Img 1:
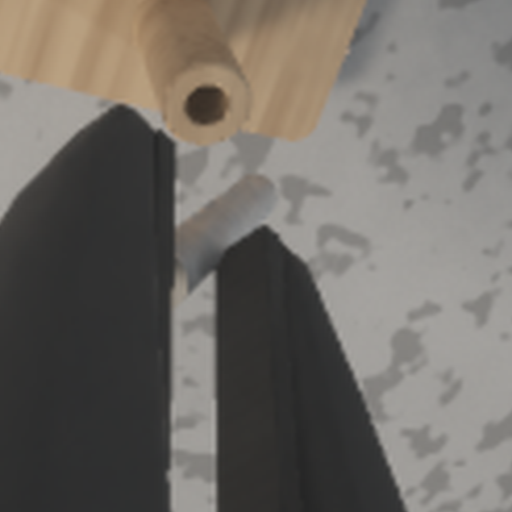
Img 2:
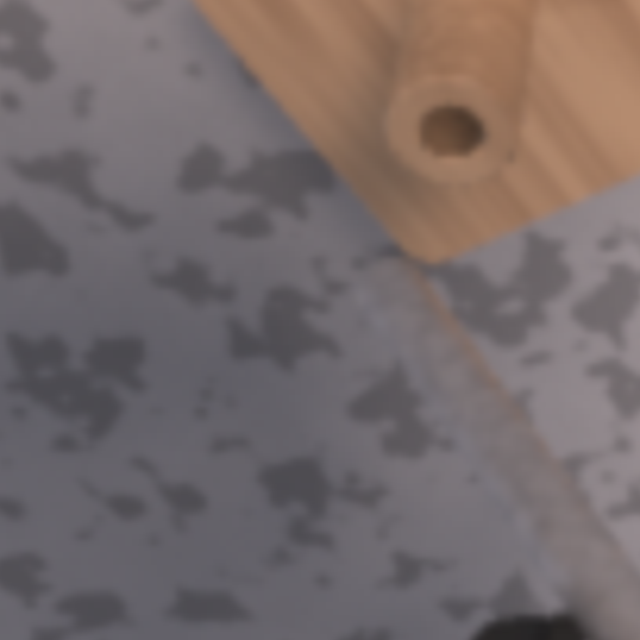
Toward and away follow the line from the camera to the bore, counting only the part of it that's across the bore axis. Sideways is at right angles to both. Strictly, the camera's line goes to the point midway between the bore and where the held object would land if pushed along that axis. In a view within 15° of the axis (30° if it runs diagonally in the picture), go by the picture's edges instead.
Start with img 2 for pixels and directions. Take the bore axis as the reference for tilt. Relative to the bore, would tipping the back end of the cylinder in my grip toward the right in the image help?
No
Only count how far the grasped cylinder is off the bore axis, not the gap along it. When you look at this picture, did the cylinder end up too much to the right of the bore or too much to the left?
left
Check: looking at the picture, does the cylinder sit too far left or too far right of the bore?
Too far left
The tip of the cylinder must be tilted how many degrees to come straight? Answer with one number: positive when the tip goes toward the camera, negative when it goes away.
+8°
